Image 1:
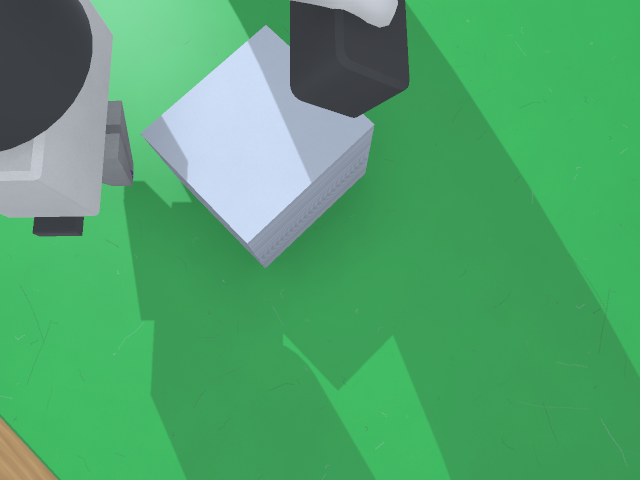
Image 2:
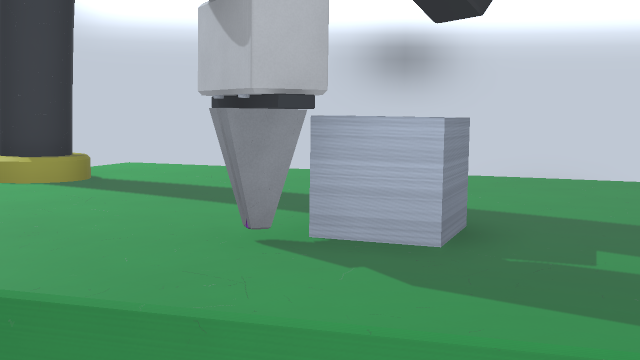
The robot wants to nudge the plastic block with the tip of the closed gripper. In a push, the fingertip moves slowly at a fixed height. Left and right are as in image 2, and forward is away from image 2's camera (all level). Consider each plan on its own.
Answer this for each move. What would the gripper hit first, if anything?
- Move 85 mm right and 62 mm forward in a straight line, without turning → The plastic block
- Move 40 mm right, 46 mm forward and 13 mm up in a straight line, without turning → The plastic block
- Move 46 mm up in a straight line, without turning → Nothing
